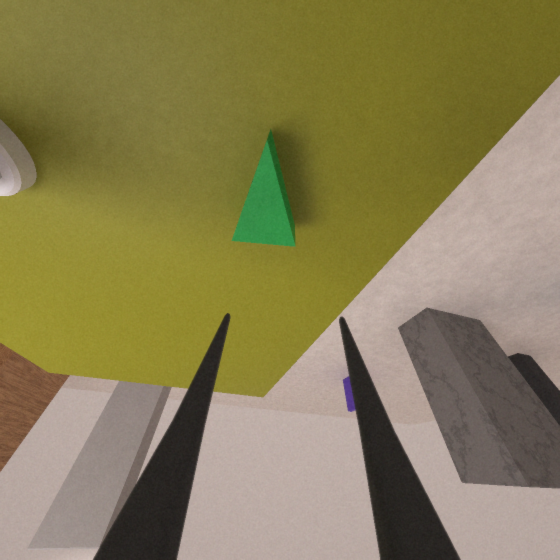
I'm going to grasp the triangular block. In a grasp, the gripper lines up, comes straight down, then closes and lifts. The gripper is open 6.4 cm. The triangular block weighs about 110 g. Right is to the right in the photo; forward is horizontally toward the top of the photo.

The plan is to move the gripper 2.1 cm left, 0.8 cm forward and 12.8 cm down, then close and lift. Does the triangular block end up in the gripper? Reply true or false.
true

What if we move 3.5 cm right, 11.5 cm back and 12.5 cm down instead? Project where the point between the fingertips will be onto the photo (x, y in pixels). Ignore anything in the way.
[309, 287]

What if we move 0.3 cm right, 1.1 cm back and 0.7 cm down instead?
[288, 317]

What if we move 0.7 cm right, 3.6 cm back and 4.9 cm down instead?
[292, 292]

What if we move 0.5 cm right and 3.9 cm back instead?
[290, 346]
